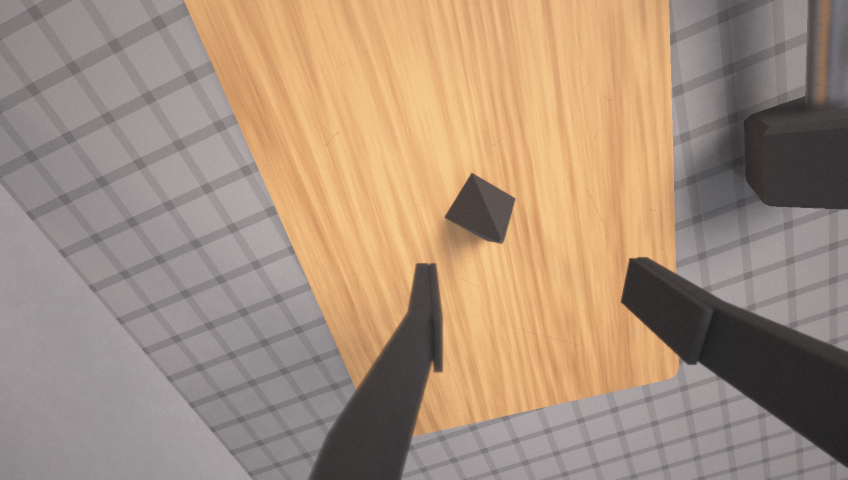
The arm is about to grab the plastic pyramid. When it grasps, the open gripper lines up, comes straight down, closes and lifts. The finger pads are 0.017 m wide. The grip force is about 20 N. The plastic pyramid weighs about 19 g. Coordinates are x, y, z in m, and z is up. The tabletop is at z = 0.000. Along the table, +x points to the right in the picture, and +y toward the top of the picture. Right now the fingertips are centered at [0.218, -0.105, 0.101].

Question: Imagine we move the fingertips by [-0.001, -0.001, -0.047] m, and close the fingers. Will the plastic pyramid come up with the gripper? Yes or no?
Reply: Yes

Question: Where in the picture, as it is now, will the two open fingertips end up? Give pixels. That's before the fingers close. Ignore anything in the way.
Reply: [429, 239] and [565, 235]

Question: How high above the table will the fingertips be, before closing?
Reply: 0.054 m
